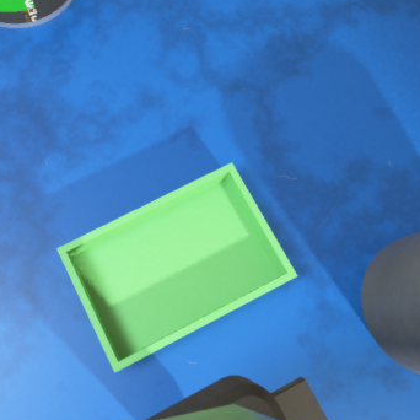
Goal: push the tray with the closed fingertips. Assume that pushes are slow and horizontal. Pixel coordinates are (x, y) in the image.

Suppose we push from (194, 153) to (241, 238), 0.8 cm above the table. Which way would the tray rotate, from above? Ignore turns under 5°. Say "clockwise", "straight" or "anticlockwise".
clockwise
